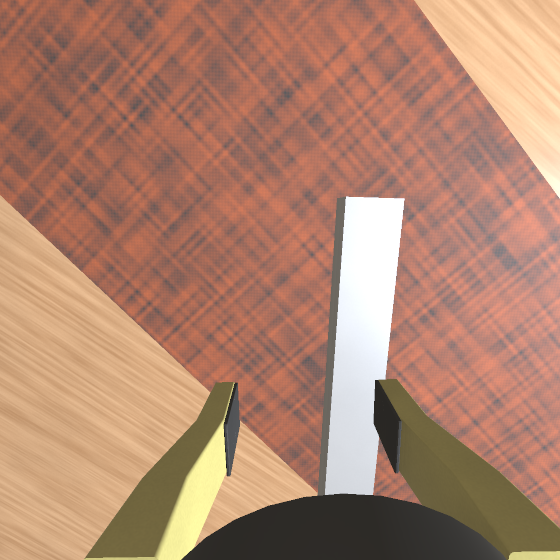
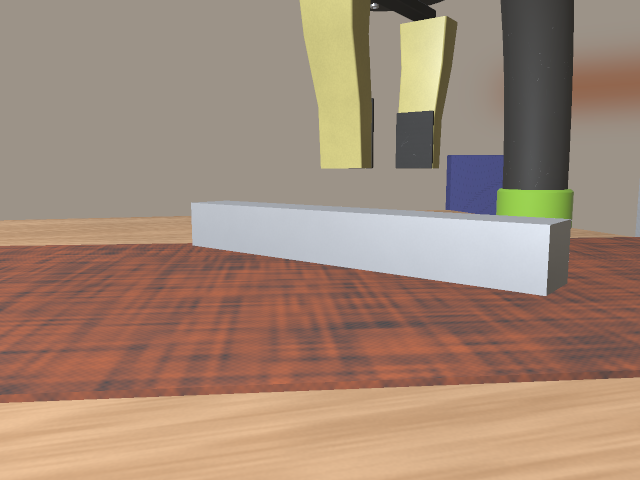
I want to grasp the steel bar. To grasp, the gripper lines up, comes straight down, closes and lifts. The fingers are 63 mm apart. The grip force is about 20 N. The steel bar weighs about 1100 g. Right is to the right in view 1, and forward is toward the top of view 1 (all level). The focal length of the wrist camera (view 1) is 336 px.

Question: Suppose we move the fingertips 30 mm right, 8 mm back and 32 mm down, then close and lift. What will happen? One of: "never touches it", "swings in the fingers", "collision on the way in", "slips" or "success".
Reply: success
